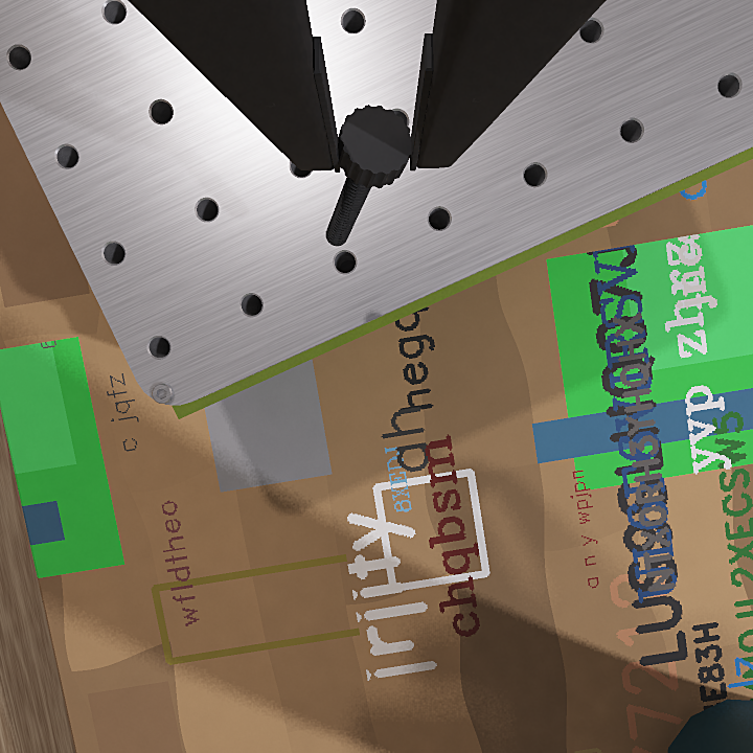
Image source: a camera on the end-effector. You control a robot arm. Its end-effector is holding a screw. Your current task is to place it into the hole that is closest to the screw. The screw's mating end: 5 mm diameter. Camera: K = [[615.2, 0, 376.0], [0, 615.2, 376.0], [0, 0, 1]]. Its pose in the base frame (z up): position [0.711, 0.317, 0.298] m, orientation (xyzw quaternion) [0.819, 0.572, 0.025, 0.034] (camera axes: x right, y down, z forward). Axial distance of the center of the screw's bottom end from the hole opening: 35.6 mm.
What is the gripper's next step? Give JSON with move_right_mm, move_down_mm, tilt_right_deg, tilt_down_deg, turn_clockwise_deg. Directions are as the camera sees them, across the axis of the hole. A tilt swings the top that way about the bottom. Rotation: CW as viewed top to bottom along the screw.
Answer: {"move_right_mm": 0.1, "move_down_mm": 2.1, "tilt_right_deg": -13, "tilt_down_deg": 15, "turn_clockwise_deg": 0}
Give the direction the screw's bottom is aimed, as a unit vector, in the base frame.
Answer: [0.16, -0.30, -0.94]
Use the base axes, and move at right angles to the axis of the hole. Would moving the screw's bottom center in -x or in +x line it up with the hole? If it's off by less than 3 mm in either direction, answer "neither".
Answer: neither
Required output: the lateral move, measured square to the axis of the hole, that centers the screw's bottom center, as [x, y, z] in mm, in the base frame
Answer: [2.0, -0.6, 0.0]
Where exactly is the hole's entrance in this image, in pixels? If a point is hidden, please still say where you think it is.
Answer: [344, 262]
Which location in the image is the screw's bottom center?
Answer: [336, 236]
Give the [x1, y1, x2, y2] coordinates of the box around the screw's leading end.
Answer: [325, 225, 347, 246]
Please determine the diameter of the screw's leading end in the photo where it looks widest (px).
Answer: 22 px
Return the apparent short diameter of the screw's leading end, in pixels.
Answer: 20 px
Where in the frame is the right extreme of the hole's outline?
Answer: [355, 262]
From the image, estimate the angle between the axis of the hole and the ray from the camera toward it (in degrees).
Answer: 6.3 degrees
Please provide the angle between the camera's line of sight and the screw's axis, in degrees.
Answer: 24.9 degrees
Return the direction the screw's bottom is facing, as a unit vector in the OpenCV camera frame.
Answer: [-0.23, 0.18, 0.96]
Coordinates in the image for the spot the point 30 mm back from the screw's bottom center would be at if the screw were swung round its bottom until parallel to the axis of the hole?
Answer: [325, 211]
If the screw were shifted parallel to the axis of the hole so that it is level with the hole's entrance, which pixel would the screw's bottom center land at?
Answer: [344, 254]
